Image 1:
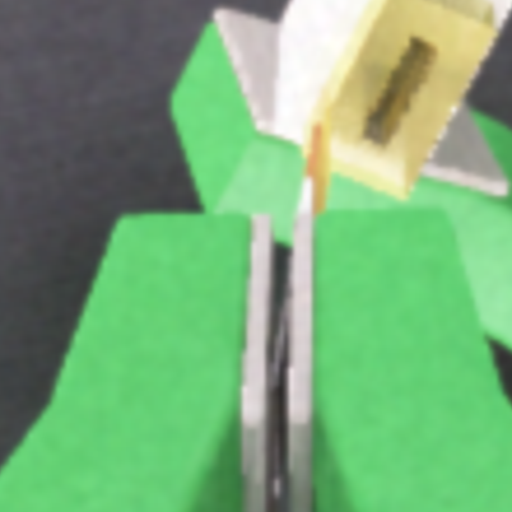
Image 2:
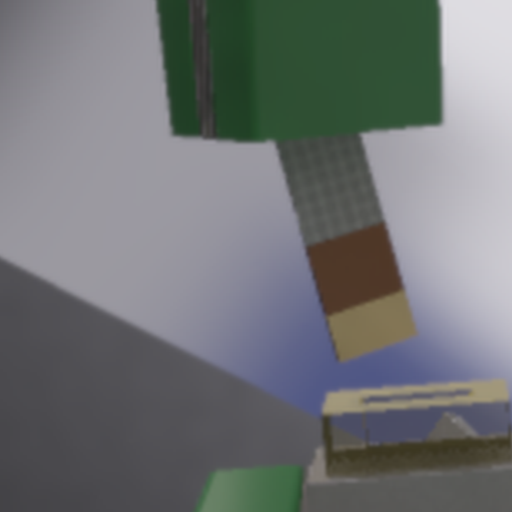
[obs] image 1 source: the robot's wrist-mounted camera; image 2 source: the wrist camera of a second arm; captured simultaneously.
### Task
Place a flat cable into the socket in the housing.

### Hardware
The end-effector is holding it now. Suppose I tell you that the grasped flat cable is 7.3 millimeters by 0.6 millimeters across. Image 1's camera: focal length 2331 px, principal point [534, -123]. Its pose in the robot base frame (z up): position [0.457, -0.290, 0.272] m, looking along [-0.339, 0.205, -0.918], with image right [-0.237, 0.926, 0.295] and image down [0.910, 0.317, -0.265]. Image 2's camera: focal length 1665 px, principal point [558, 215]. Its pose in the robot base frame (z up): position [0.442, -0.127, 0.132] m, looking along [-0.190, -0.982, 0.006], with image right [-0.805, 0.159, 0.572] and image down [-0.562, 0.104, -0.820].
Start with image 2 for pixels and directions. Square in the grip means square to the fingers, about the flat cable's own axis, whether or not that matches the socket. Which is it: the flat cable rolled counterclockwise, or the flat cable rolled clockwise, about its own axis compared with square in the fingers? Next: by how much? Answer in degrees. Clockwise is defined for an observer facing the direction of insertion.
counterclockwise, 1°
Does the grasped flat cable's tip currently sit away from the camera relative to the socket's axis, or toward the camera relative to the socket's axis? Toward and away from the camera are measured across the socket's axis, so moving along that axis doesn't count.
away
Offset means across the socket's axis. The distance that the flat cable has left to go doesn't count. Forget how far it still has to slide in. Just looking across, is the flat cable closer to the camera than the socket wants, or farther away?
farther away
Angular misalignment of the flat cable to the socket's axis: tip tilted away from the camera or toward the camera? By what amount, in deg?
toward, 1°
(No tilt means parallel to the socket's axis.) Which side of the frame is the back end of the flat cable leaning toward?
Left
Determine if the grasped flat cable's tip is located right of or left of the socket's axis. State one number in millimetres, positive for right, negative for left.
-2.8
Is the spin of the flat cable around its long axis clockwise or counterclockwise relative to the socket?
counterclockwise
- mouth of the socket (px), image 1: [398, 94]
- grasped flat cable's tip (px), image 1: [325, 129]
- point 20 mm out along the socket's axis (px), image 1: [407, 239]
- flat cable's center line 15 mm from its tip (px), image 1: [301, 273]
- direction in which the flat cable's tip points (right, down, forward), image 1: [0.03, -0.52, 0.85]
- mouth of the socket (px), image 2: [416, 396]
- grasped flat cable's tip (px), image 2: [378, 348]
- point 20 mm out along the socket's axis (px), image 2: [398, 150]
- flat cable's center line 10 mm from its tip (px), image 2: [345, 233]
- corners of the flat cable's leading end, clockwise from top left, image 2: [337, 362], [415, 334], [418, 335], [340, 363]
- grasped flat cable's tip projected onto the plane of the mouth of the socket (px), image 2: [381, 387]
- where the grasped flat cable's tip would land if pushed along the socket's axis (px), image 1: [325, 107]
